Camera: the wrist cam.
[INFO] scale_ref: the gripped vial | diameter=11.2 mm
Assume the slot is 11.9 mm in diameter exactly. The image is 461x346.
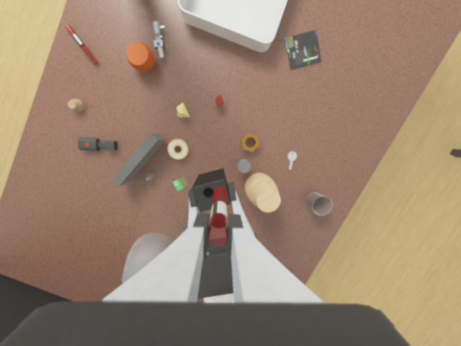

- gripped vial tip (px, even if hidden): [220, 191]
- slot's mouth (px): [208, 192]
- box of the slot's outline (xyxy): [203, 187, 213, 197]
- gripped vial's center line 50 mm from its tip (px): [219, 211]
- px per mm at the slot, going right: 0.9
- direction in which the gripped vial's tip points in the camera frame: [-0.03, -0.19, 0.98]
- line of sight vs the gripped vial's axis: 16.4°

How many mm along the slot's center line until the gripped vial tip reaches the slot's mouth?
Can't tell exactly from this far: roughly 11 to 35 mm. A closer look would settle it.
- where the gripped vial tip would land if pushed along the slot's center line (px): [220, 184]

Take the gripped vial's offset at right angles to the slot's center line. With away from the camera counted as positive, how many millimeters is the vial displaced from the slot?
-10.5 mm

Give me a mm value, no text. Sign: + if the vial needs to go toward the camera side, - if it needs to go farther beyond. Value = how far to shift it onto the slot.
-10.5
